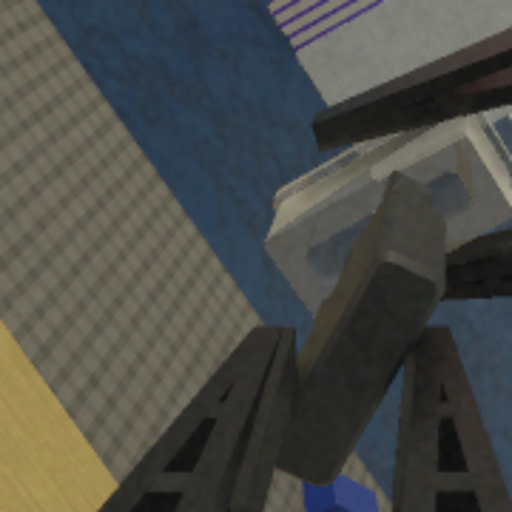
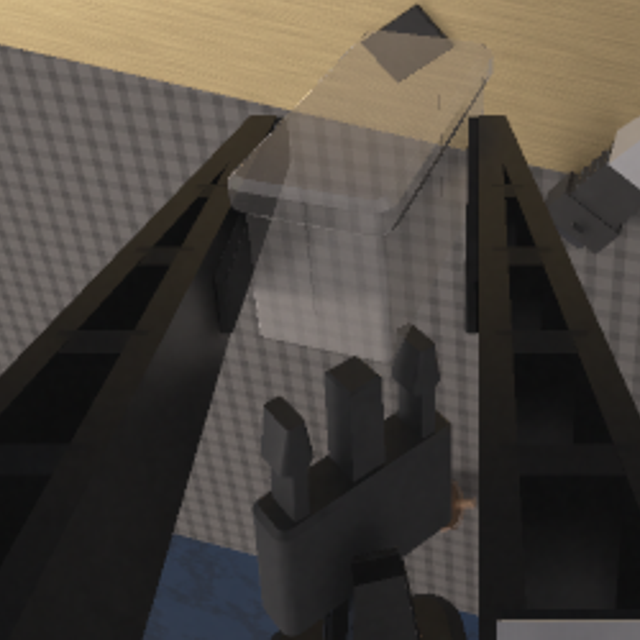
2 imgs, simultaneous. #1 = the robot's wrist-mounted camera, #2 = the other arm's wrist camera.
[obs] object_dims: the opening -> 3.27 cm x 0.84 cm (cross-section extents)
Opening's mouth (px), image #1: (388, 229)
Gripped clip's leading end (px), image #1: (373, 251)
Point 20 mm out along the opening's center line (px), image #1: (380, 276)
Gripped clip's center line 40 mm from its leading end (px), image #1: (353, 371)
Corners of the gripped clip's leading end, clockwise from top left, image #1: (393, 169), (433, 188), (354, 330), (316, 312)
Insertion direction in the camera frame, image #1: [0.01, -0.39, 0.92]
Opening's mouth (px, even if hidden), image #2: (383, 249)
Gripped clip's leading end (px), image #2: (352, 373)
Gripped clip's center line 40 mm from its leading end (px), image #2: (361, 553)
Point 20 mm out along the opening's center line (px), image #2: (390, 354)
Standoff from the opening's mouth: 23.1 mm
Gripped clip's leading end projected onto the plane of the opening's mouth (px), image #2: (343, 252)
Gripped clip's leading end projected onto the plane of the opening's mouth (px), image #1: (382, 199)
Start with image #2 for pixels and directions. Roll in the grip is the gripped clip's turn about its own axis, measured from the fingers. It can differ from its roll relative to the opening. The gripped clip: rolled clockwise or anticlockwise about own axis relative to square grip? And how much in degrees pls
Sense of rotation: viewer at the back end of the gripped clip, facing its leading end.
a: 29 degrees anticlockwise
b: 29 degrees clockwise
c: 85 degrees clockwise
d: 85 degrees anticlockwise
b
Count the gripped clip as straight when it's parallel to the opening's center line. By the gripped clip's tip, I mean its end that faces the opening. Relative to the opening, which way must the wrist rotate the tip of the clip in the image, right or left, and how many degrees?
Left, 2 degrees
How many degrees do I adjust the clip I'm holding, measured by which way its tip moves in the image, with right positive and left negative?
-2°
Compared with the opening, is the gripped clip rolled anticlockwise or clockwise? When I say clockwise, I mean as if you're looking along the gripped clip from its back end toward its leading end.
Anticlockwise
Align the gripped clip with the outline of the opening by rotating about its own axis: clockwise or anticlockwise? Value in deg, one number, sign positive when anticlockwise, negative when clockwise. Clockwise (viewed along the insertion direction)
-31
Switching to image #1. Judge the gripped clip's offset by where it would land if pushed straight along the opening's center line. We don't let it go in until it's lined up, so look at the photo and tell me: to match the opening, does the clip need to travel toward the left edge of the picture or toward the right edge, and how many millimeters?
Toward the right edge, 1.8 mm
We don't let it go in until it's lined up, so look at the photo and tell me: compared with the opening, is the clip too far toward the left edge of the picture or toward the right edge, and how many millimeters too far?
Toward the left edge, 1.8 mm
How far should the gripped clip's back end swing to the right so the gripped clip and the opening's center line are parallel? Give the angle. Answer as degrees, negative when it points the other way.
0
